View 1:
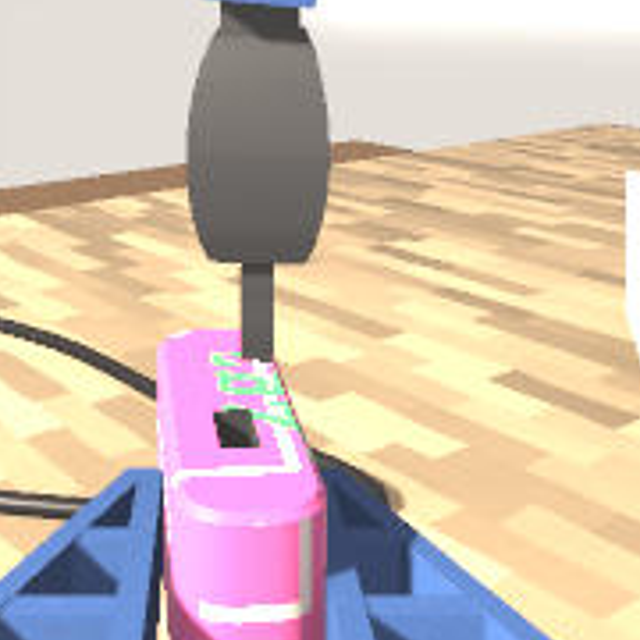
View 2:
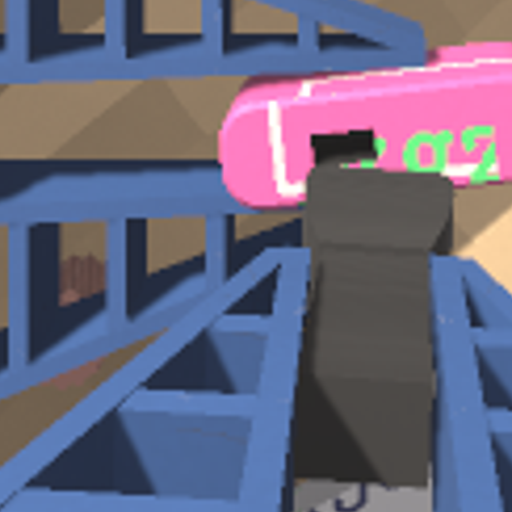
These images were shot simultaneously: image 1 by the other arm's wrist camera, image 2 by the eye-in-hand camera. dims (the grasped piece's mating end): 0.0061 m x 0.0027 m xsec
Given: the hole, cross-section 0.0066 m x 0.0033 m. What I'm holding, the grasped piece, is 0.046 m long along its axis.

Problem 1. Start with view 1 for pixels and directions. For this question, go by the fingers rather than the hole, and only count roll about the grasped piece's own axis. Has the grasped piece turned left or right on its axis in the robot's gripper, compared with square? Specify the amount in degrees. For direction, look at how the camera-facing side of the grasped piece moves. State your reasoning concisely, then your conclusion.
Across its leading end, its midline runs from (241,346) to (273,347)
Square in the fingers, that would run from (241,346) to (273,347)
So it's rolled about 0°
=> 0 degrees

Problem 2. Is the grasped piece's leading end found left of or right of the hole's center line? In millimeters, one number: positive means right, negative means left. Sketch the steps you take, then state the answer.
Leading end at (257,347), hole at (235,428)
Gap along the axis ≈ 5.0 mm
Pushed straight in, it lands at (257,406)
Its miss has a component of 21.2 px right
Scale that way ≈ 12.23 px/mm
Offset = 21.2 / 12.23 = 1.7 mm
=> 1.7

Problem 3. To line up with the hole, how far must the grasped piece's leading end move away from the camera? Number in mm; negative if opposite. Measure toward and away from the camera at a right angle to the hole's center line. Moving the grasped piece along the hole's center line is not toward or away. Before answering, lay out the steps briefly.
View 1: leading end at (257,347), hole at (235,428)
View 2: leading end at (382,181), hole at (344,147)
Let g be the gap along the axis, d the offset away from view 1's camera, and s the offset to the right in view 1
s ≈ 1.7 mm
In view 1 it looks 6.2 mm out along the axis: 0.91 g + 0.42 d = 6.2
In view 2 it looks 4.1 mm across the axis (right is positive): 0.99 d + 0.11 s = 4.1
Solving: g = 5.0 mm, d = 4.0 mm
=> -4.0

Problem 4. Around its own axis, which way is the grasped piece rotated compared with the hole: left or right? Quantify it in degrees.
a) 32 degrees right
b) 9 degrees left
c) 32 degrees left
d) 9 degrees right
b
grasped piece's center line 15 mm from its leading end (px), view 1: (259,169)
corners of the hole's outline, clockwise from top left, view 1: (211,410), (250,408), (261,447), (219,448)
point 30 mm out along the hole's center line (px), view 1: (237,54)
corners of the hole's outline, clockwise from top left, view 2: (310,135), (374,128), (378,160), (313,167)
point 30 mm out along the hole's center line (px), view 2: (330,260)
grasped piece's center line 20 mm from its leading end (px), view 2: (375,262)
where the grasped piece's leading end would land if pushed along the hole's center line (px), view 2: (382,166)
